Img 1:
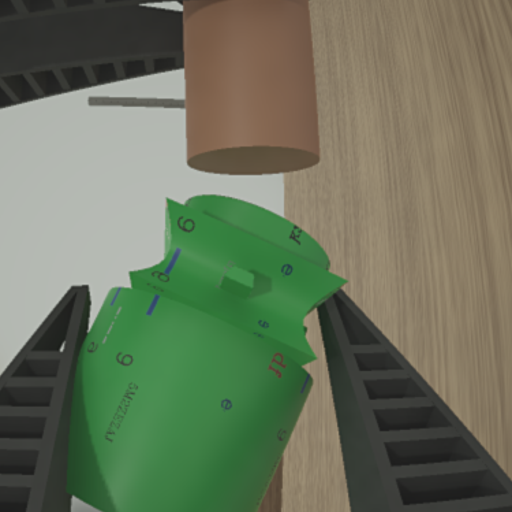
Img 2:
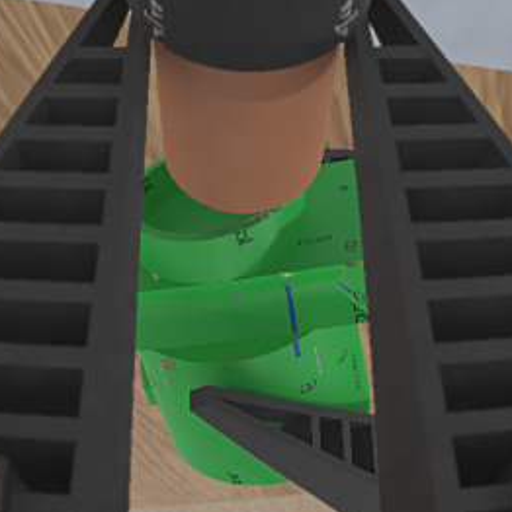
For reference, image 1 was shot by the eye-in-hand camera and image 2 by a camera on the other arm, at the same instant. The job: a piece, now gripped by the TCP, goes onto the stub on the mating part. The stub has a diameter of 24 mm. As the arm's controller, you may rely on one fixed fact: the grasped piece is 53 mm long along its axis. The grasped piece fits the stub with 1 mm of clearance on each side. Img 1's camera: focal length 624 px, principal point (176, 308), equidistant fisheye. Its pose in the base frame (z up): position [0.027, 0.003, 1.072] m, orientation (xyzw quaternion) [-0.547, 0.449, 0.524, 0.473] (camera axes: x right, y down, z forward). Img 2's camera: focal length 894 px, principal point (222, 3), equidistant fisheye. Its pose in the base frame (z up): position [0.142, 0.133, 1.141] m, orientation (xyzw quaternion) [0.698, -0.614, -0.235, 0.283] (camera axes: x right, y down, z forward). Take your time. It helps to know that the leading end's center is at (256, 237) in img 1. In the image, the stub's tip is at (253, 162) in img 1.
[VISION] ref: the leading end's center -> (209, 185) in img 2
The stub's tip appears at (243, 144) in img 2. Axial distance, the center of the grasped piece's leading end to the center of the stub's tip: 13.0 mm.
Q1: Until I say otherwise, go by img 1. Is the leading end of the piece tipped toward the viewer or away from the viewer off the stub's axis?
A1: away
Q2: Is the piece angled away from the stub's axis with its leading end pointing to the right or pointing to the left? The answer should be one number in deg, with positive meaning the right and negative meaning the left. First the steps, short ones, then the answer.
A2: Leading end at (256, 237)
50 mm back along its center line: (140, 489)
If it were straight, that would be at (258, 501)
The difference has a component of 111.5 px to the left
At about 5.48 px/mm, that's 111.5 / 5.48 = 20.3 mm
Its rear end leans asin(20.3 / 50) = 24° that way, so its leading end points to the right
Final answer: 24
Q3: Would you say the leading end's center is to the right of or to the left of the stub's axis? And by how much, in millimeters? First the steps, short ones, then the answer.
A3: Leading end at (256, 237), stub at (253, 162)
Gap along the axis ≈ 13.0 mm
Pushed straight on, it lands at (254, 168)
Its miss has a component of 0.3 px to the right
Scale that way ≈ 5.45 px/mm
Offset = 0.3 / 5.45 = 0.1 mm
Final answer: right, 0.1 mm
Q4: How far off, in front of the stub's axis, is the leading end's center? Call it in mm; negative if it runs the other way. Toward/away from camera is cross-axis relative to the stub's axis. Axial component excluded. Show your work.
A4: Img 1: leading end at (256, 237), stub at (253, 162)
Img 2: leading end at (209, 185), stub at (243, 144)
Let g be the gap along the axis, d the offset away from img 1's camera, and s the offset to the right in img 1
s ≈ 0.1 mm
In img 1 it looks 13.9 mm out along the axis: 0.98 g + 0.22 d = 13.9
In img 2 it looks -5.3 mm across the axis (right is positive): -1.0 d + 0.07 s = -5.3
Solving: g = 13.0 mm, d = 5.3 mm
Final answer: -5.3
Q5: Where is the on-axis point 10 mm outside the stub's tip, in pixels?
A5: (255, 217)
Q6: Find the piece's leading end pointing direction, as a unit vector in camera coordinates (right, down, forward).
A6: [0.42, -0.89, 0.19]
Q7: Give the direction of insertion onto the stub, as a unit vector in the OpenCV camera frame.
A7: [-0.02, -1.00, -0.01]
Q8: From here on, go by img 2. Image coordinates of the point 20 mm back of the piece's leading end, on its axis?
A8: (234, 279)
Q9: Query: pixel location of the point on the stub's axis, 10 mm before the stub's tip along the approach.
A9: (242, 179)
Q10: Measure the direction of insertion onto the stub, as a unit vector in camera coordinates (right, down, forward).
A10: [0.00, -0.68, -0.73]
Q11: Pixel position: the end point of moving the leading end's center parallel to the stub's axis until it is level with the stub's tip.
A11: (208, 140)
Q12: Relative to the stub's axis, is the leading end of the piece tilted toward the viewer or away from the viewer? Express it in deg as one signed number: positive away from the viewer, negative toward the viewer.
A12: 26
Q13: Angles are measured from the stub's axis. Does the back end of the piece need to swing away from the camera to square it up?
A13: Yes
